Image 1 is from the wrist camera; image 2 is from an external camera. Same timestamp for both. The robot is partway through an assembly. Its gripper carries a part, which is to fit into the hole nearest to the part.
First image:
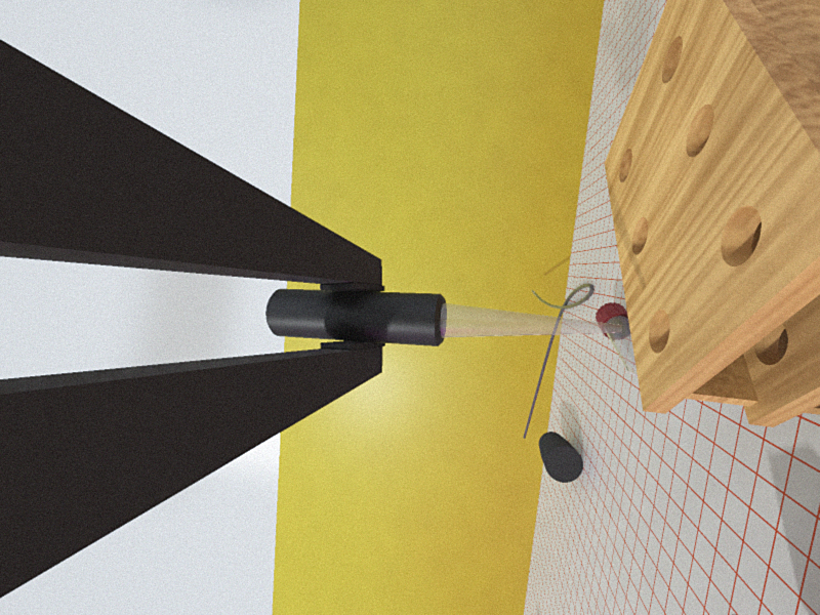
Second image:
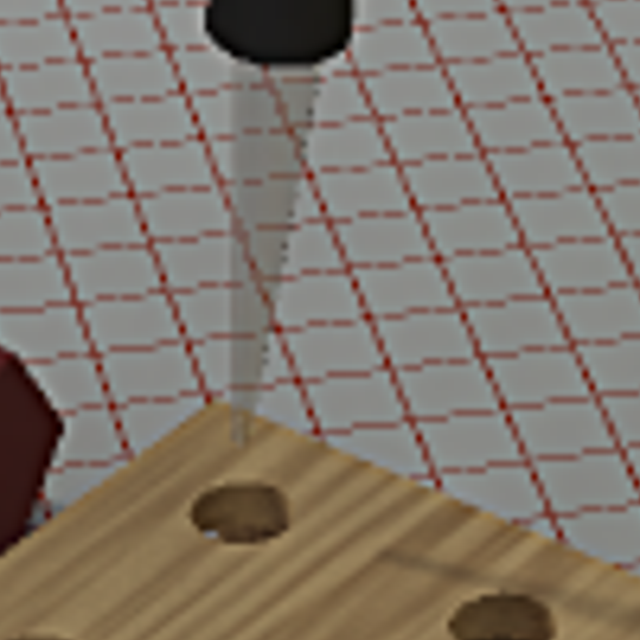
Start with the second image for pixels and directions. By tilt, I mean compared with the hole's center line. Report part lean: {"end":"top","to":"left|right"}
{"end":"top","to":"right"}

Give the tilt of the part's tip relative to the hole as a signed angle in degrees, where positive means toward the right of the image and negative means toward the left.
-4°

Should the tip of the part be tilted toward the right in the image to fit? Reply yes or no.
yes

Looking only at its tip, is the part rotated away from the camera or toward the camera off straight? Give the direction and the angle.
Toward the camera, 5°

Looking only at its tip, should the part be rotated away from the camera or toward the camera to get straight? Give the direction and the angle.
Away from the camera, 5°
